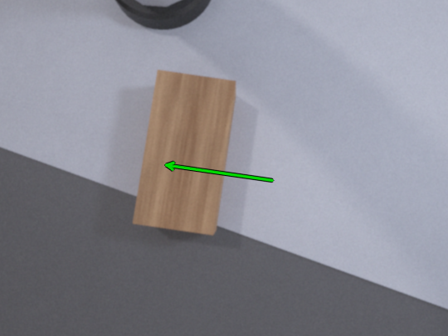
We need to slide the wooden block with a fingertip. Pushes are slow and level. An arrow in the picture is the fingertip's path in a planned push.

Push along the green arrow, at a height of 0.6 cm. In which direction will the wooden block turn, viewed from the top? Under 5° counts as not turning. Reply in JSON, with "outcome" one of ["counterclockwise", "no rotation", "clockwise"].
{"outcome": "clockwise"}
